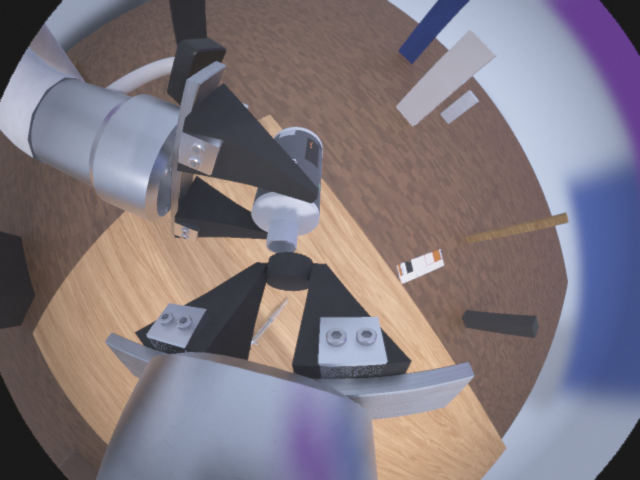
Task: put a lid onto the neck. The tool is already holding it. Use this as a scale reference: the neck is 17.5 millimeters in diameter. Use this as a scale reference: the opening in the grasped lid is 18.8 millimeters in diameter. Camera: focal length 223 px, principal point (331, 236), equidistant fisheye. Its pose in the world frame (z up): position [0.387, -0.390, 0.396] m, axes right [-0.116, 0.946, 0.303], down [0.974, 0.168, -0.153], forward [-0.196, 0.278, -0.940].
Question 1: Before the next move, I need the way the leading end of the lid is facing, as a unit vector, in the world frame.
[-0.93, -0.01, -0.37]
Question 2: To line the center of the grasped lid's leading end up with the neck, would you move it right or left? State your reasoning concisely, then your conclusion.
Leading end at (290, 262), neck at (281, 247)
Gap along the axis ≈ 8.0 mm
Pushed straight on, it lands at (291, 249)
Its miss has a component of 11.0 px right
Scale that way ≈ 1.77 px/mm
Offset = 11.0 / 1.77 = 6.2 mm
=> left
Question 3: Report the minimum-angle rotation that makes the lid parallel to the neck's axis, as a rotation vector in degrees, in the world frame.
[0, 1, -1]
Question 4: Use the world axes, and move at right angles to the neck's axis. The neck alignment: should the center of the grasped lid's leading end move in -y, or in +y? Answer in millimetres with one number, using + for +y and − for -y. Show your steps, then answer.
Move right ≈ -6.2 mm, along [-0.04, 0.99, 0.10]
Move away from the camera ≈ -0.4 mm, along [0.35, 0.10, -0.93]
y: -6.2 × 0.99 + -0.4 × 0.1 = -6.2 mm
=> -6.2
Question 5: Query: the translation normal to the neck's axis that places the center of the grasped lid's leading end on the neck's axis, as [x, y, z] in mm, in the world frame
[0.1, -6.2, -0.2]
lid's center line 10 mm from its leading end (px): (289, 279)
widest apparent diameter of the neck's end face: 31 px
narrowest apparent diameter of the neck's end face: 14 px
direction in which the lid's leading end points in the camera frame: [-0.02, -0.85, 0.53]
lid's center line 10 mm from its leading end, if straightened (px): (289, 279)
